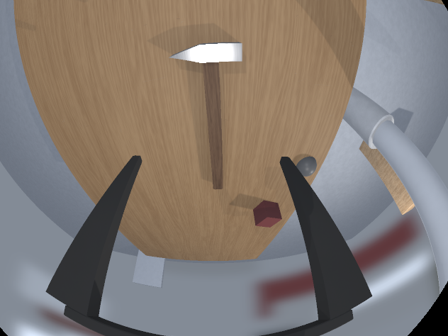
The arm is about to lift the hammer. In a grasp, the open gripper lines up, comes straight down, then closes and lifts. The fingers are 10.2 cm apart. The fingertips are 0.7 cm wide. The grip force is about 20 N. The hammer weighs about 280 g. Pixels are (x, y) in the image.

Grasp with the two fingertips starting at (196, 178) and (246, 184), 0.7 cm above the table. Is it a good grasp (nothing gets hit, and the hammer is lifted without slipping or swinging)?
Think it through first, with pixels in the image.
Way in: clear.
The fingers overlap it by 0.9 cm from their tips.
Width at the pads: 2.1 cm
Once gripped, the pads press on it about 15° from head-on.
Weight: about 280 g
Center of mass: (213, 67), 21.1 cm horizontally from the middle of where it's gripped
That's more twist than the pads can resist.
Answer: No.
